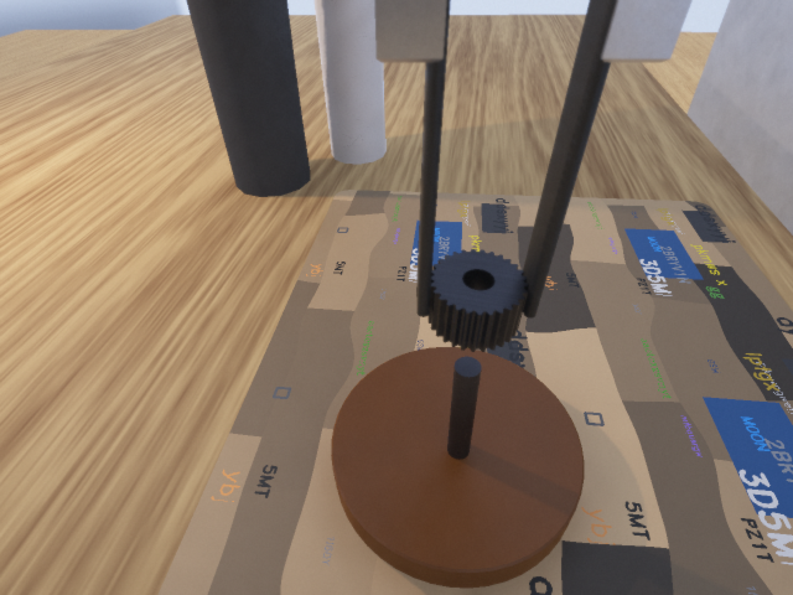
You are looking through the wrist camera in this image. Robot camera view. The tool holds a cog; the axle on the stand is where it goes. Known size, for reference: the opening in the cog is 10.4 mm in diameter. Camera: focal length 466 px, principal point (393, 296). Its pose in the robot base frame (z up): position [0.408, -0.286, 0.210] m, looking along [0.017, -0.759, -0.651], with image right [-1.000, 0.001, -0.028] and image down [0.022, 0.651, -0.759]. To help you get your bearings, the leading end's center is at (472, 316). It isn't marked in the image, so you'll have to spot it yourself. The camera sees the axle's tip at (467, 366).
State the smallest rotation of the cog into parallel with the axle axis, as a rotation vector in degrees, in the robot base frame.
[3, 1, 0]
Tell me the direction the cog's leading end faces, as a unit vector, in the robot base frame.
[0.02, -0.06, -1.00]
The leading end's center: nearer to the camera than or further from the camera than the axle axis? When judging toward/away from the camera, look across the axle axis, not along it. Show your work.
Leading end at (472, 316), axle at (467, 366)
Gap along the axis ≈ 23.4 mm
Pushed straight on, it lands at (467, 361)
Its miss has a component of 4.7 px further from the camera
Scale that way ≈ 1.99 px/mm
Offset = 4.7 / 1.99 = 2.4 mm
=> further
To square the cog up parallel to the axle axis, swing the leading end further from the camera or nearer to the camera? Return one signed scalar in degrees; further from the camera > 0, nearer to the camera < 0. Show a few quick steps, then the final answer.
If it were straight, the cog would be seen about 47° from end-on
It's seen about 44° from end-on
Its back end leans 47 - 44 = 3° nearer to the camera, so its leading end points further from the camera
=> -3
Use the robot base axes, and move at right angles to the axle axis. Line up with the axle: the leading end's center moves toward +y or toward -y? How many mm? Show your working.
Move to the right ≈ 0.4 mm, along [-0.98, 0.21, 0.00]
Move further from the camera ≈ -2.4 mm, along [-0.21, -0.98, 0.00]
y: 0.4 × 0.21 + -2.4 × -0.98 = 2.4 mm
=> +y, 2.4 mm
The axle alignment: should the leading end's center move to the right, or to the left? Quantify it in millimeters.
right, 0.4 mm
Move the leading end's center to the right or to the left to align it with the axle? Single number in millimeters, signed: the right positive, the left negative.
0.4
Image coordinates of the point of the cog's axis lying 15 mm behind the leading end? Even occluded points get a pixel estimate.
(477, 284)
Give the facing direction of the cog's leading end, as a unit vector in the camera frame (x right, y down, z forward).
[0.01, 0.72, 0.69]
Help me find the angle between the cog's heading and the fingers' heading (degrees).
0°
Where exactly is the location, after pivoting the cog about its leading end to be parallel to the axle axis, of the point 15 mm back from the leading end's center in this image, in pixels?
(476, 283)
